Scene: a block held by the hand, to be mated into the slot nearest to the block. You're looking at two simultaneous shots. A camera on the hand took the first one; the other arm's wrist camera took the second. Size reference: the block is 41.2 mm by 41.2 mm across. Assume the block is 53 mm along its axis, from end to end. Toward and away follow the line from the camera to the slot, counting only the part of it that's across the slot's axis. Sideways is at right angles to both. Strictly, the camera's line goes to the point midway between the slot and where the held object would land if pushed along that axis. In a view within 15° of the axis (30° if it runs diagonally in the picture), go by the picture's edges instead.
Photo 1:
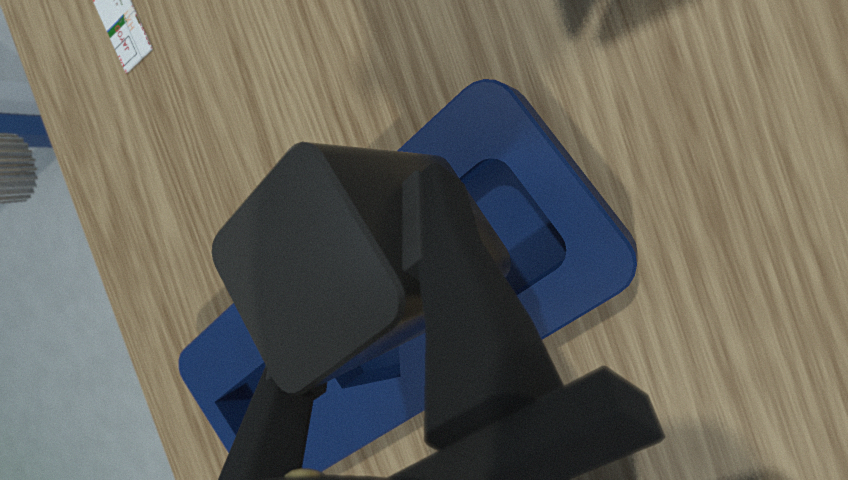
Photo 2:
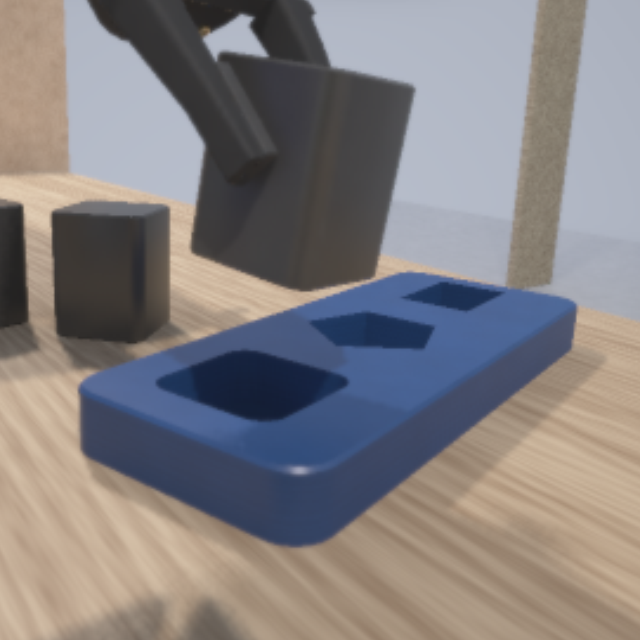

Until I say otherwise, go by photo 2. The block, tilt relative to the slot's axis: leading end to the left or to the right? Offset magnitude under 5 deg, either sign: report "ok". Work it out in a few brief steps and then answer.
Leading end at x=283, y=264
50 mm back along its center line: x=316, y=80
If it were straight, that would be at x=290, y=77
The difference has a component of 26.4 px to the right
At about 3.83 px/mm, that's 26.4 / 3.83 = 6.9 mm
Its rear end leans asin(6.9 / 50) = 8° that way, so its leading end points to the left
Answer: Left
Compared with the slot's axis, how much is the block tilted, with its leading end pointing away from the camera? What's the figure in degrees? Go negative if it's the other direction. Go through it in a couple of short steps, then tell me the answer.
If it were straight, the block would be seen about 78° from end-on
It's seen about 77° from end-on
Its rear end leans 78 - 77 = 1° nearer to the camera, so its leading end points further from the camera
Answer: 1
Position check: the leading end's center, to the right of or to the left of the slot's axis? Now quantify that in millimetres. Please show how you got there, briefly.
Leading end at x=283, y=264, slot at x=253, y=381
Gap along the axis ≈ 35.4 mm
Pushed straight in, it lands at x=278, y=384
Its miss has a component of 25.3 px to the right
Scale that way ≈ 3.43 px/mm
Offset = 25.3 / 3.43 = 7.4 mm
Answer: Right, 7.4 mm
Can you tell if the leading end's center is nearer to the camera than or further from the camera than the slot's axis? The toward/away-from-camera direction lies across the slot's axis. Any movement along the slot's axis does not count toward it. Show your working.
Photo 2: leading end at x=283, y=264, slot at x=253, y=381
Photo 1: leading end at x=426, y=246, slot at x=483, y=239
Let g be the gap along the axis, d the offset away from photo 2's camera, and s the offset to the right in photo 2
s ≈ 7.4 mm
In photo 2 it looks 32.4 mm out along the axis: 0.93 g + 0.36 d - 0.01 s = 32.4
In photo 1 it looks -6.3 mm across the axis (down is positive): 0.7 d - 0.71 s = -6.3
Solving: g = 35.5 mm, d = -1.5 mm
Answer: Nearer
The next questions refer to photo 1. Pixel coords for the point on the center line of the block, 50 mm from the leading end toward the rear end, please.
x=304, y=272
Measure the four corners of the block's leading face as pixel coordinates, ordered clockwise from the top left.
x=352, y=229, x=438, y=150, x=516, y=266, x=416, y=336
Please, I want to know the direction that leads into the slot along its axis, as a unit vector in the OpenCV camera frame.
[0.40, -0.16, 0.90]
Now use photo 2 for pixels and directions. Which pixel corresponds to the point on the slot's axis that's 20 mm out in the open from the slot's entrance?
x=255, y=315
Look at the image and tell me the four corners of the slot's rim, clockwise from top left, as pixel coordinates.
x=143, y=383, x=243, y=346, x=359, y=379, x=267, y=427
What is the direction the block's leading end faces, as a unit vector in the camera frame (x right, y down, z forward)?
[-0.17, 0.95, 0.27]
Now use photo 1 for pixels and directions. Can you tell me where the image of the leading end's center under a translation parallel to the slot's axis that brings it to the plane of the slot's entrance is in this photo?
x=465, y=229
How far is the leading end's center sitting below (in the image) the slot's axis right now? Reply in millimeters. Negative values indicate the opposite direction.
-6.1
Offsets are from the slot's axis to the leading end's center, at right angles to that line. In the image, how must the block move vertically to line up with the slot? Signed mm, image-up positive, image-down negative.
-6.1 mm
